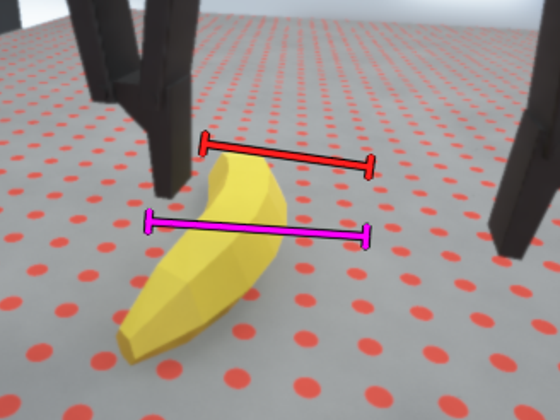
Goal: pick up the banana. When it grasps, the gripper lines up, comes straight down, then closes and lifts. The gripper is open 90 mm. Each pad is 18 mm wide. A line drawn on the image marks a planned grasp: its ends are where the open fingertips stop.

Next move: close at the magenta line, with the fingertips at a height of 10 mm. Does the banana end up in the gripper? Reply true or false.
true
